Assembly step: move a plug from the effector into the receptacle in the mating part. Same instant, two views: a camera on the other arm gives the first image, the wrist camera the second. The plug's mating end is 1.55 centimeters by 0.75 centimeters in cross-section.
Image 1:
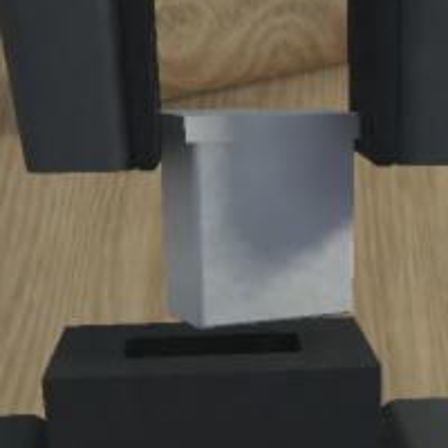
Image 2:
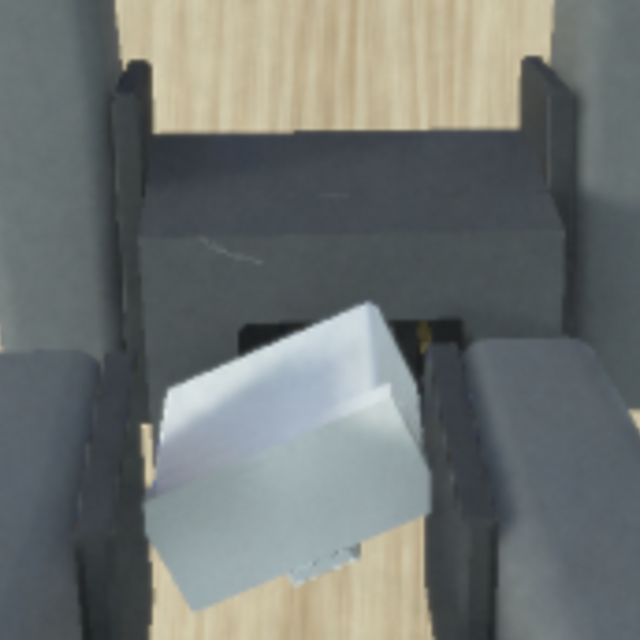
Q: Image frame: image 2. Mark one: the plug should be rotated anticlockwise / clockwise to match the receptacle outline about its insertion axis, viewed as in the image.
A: clockwise
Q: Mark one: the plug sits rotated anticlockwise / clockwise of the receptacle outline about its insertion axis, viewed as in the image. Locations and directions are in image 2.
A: anticlockwise
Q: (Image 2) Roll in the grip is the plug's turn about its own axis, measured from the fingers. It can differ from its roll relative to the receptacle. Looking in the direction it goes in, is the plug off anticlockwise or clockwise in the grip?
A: anticlockwise
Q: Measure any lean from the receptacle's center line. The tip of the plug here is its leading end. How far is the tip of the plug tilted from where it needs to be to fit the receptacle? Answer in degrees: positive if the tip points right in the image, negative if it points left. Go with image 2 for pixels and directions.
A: +2°
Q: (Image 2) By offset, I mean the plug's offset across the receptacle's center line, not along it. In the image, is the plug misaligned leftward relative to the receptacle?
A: Yes
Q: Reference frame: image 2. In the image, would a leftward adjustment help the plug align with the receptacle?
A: No
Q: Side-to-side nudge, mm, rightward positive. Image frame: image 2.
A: 4.4 mm
